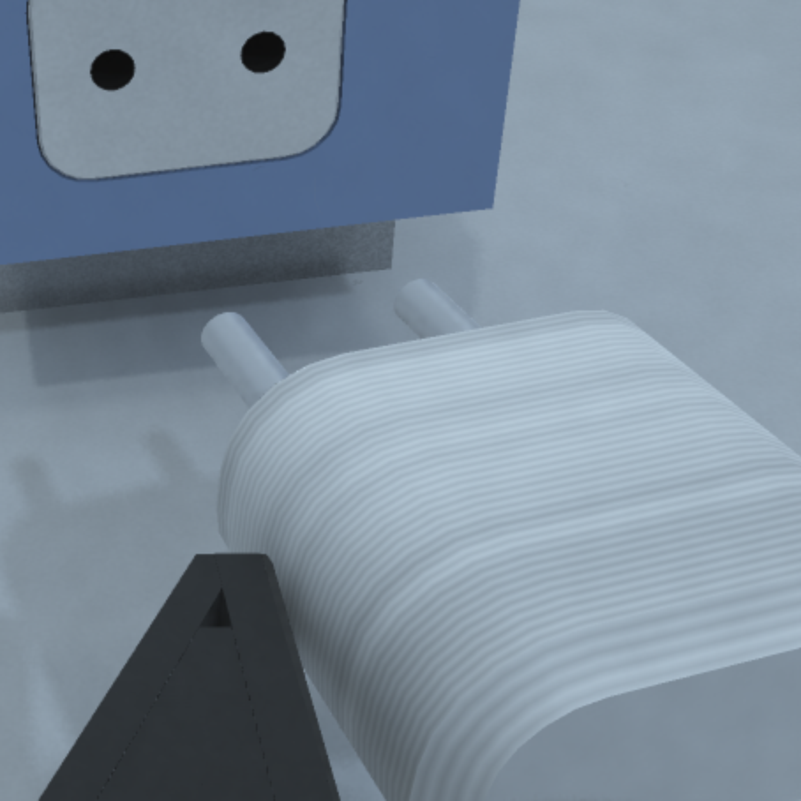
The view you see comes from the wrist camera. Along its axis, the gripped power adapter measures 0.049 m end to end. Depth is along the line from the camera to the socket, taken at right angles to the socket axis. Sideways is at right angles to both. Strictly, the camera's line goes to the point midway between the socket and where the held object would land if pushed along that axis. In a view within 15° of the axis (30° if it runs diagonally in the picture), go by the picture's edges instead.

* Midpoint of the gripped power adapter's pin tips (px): [318, 312]
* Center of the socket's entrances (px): [187, 61]
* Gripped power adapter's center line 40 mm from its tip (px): [611, 638]
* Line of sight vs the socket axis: 27 deg
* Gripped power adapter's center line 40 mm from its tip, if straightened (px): [484, 661]
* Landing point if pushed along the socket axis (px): [197, 60]
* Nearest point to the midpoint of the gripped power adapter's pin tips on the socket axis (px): [304, 314]
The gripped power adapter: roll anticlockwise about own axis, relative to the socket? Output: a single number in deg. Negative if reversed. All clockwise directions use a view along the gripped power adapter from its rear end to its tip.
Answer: -5
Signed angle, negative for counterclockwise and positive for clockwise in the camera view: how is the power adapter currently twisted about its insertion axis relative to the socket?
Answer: 5°
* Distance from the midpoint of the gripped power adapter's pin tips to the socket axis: 0.0013 m
